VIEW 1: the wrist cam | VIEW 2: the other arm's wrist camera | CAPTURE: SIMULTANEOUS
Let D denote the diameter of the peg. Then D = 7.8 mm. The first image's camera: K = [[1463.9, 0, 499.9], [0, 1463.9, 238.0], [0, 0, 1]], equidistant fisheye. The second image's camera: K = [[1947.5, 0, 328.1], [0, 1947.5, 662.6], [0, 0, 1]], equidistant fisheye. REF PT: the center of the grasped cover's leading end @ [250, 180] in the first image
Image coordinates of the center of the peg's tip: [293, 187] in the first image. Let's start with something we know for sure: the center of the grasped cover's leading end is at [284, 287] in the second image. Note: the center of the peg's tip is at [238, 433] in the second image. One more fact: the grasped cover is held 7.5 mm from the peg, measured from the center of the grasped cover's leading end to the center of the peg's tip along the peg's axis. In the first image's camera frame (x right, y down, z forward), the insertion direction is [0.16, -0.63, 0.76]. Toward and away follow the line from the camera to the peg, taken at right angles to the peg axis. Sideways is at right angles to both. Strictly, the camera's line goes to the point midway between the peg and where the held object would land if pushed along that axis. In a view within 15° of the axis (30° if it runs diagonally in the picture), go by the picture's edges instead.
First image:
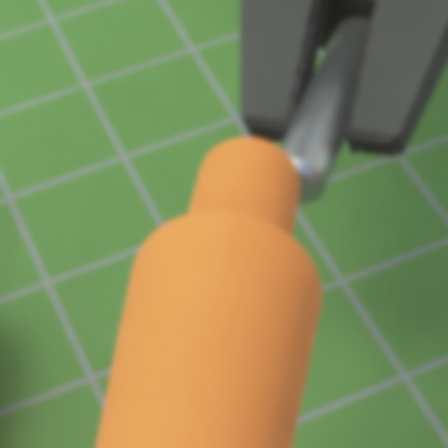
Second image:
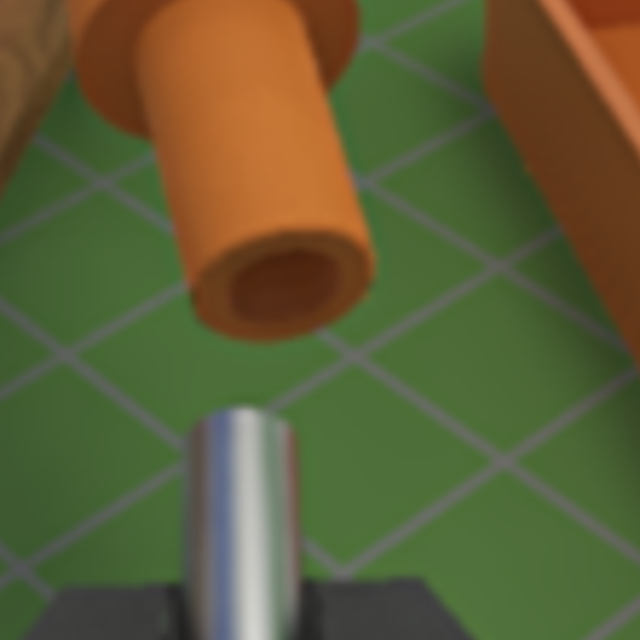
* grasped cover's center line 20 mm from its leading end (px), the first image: [229, 274]
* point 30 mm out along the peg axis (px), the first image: [225, 344]
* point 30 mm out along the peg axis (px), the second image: [233, 134]
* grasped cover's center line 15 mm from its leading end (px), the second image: [241, 126]
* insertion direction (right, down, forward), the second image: [0.04, 0.84, -0.54]
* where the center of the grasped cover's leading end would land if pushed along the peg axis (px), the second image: [288, 371]
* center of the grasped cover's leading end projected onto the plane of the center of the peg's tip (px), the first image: [267, 145]
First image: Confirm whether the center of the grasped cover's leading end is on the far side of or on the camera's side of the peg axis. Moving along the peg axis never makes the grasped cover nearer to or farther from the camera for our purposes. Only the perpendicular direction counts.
camera's side
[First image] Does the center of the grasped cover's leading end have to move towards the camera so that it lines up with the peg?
no
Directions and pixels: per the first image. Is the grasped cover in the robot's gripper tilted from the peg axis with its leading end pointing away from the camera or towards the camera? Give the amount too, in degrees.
9° away
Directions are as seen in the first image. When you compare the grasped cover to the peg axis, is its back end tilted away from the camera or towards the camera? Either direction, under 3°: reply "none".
towards
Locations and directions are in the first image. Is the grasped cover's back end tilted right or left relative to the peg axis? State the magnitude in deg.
7° right
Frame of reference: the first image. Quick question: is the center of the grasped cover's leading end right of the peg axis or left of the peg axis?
left
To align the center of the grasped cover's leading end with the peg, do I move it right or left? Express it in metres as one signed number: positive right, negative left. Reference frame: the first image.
0.005
